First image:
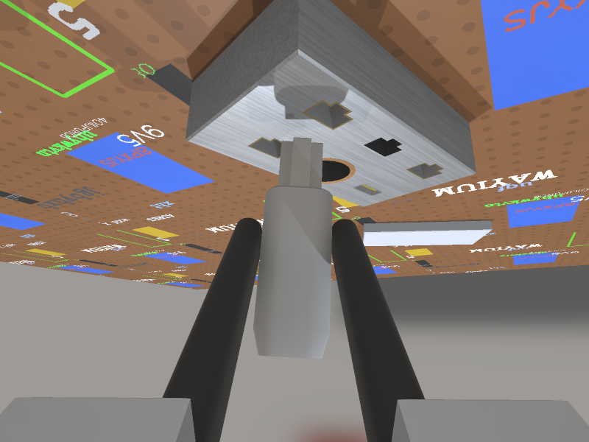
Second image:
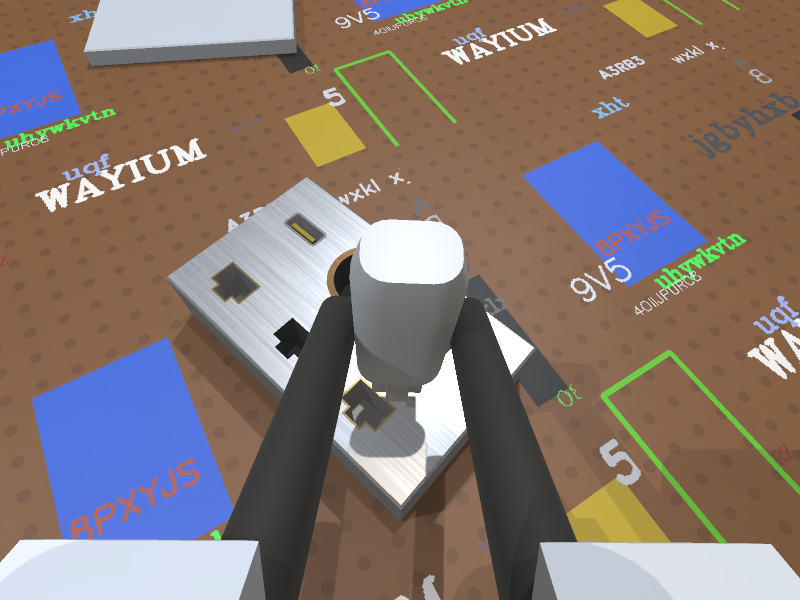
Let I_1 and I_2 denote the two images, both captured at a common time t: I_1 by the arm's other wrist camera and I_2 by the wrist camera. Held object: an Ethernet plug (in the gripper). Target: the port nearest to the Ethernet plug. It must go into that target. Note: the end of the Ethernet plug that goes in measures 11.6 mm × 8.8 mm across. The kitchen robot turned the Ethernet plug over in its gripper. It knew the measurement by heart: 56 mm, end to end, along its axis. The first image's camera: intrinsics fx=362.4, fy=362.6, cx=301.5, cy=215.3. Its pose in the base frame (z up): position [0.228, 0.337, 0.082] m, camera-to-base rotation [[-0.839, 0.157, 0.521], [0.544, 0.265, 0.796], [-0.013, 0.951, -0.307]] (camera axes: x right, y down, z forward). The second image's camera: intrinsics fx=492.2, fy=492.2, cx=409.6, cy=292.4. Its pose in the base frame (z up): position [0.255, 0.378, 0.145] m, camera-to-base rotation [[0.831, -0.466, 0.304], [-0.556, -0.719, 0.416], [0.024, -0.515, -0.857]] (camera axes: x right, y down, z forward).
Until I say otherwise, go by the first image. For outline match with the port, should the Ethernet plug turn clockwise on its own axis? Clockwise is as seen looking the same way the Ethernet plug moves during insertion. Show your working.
Across its leading end, its midline runs from (282, 146) to (322, 148)
Matched to the port, that would run from (286, 139) to (316, 155)
So it's rolled about 42° counterclockwise
So: Yes
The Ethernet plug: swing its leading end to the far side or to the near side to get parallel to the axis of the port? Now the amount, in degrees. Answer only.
Near side, 2°
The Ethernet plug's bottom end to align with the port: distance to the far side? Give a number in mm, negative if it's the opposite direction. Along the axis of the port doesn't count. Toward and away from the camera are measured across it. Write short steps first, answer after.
The first image: leading end at (302, 147), port at (328, 115)
The second image: leading end at (396, 379), port at (367, 403)
Let g be the gap along the axis, d the offset away from the first image's camera, and s the offset to the right in the first image
s ≈ -7.4 mm
In the first image it looks 8.5 mm out along the axis: 0.84 g + 0.55 d + 0.02 s = 8.5
In the second image it looks 4.5 mm out along the axis: 0.32 g + 0.94 d + 0.14 s = 4.5
Solving: g = 8.3 mm, d = 3.1 mm
So: -3.1
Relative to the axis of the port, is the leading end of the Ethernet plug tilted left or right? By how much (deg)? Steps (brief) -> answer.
Leading end at (302, 147)
50 mm back along its center line: (291, 329)
If it were straight, that would be at (299, 329)
The difference has a component of 7.7 px left
At about 4.12 px/mm, that's 7.7 / 4.12 = 1.9 mm
Its back end leans asin(1.9 / 50) = 2° that way, so its leading end points right
So: Right, 2°
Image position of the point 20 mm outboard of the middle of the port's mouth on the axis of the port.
(328, 180)
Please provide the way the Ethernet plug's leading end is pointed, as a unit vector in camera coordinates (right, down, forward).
[0.05, -0.94, 0.34]
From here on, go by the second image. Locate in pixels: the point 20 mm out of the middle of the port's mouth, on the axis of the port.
(363, 374)
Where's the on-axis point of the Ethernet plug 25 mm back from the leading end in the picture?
(401, 338)
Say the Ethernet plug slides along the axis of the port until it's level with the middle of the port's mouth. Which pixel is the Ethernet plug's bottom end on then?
(396, 391)
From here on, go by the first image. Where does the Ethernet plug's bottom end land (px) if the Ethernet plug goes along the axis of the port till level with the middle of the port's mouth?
(302, 121)
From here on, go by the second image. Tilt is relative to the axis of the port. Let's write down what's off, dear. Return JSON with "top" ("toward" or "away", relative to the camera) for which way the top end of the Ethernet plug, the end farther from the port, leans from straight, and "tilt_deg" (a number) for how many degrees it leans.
{"top": "toward", "tilt_deg": 2}
